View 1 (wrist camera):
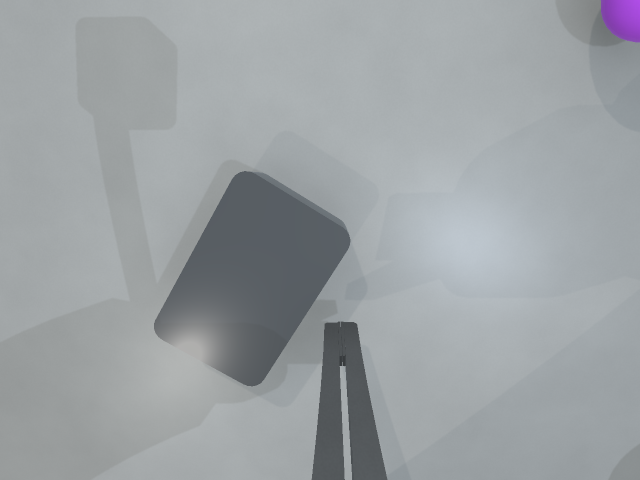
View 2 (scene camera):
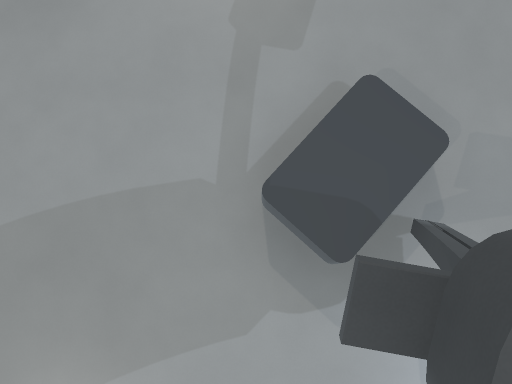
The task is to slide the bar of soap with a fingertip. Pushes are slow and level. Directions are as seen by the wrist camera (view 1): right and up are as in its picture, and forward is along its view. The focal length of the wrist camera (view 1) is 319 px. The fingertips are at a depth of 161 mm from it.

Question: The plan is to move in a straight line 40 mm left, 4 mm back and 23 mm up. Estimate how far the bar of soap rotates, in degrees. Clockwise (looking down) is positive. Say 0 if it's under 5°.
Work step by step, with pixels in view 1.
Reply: The push goes from (340, 326) to (260, 282).
In view 1, it goes mostly left.
The center of mass is at (255, 277).
The push's line passes through the center of mass.
Pushing left, through the center of mass, slides it with almost no turn.
Answer: 0

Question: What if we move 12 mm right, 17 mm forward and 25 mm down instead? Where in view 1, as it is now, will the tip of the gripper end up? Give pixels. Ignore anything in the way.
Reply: (360, 363)

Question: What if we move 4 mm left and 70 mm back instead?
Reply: (343, 393)

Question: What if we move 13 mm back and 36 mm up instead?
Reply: (342, 257)

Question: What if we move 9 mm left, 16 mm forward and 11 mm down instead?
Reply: (321, 338)
